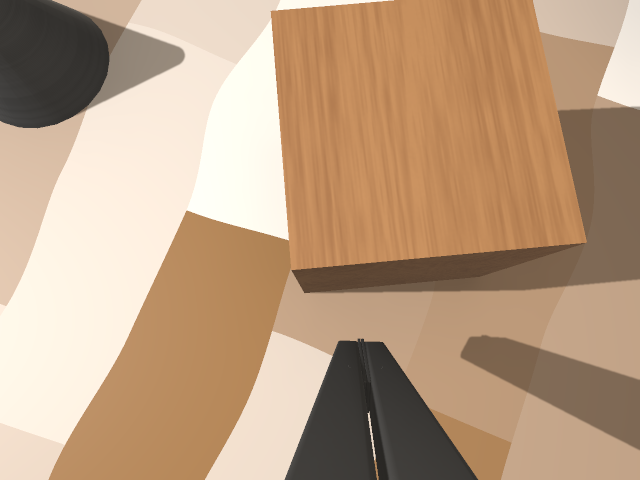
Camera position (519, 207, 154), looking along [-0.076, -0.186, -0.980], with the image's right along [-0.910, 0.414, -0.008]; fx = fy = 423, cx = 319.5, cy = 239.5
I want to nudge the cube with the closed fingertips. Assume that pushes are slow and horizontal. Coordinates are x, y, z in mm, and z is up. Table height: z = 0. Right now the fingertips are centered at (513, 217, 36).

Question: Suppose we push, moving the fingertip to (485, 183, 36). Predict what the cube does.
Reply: It slides along with almost no turn.

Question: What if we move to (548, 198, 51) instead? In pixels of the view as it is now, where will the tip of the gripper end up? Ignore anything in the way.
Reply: (195, 344)

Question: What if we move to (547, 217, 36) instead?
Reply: (242, 407)

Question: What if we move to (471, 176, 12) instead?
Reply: (412, 188)
